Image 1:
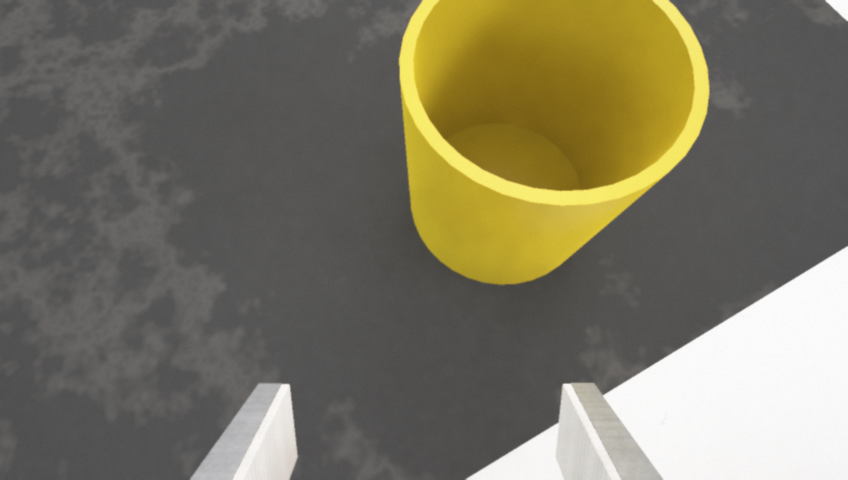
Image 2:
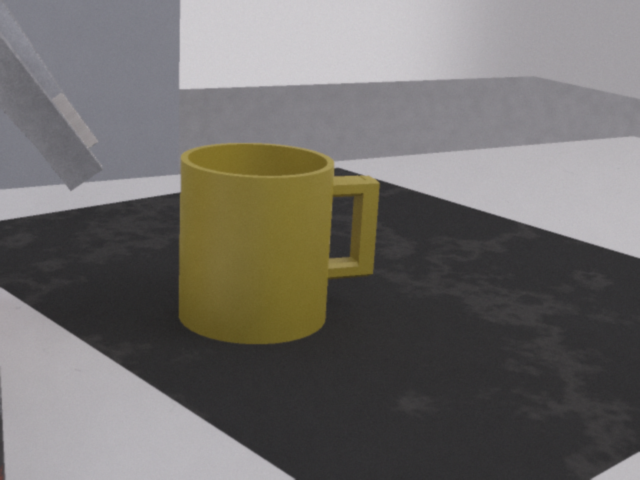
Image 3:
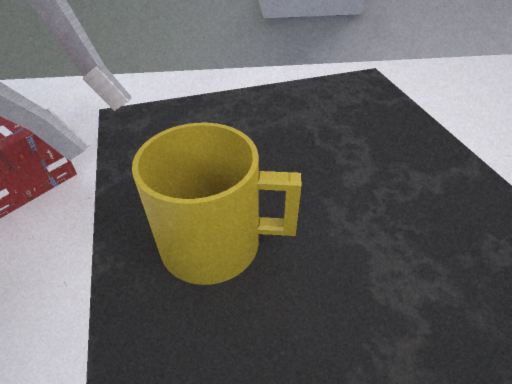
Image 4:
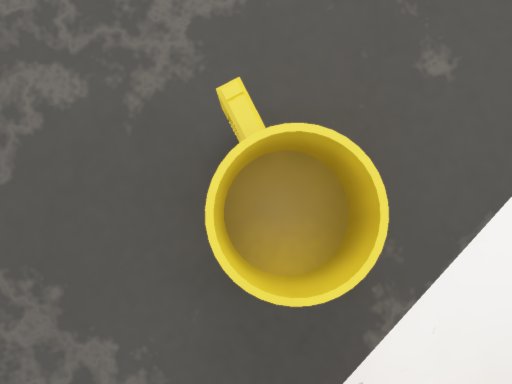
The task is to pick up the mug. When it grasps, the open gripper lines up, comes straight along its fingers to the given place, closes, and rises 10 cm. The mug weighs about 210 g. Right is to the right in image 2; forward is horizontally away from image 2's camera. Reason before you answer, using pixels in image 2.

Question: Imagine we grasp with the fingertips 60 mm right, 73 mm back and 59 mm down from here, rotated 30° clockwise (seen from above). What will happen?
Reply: Open fingertips: (154, 350) and (203, 307)
Their height above the table: 16 mm
Way in: a finger hits the mug at (193, 246).
Answer: A finger hits the mug on the way in.
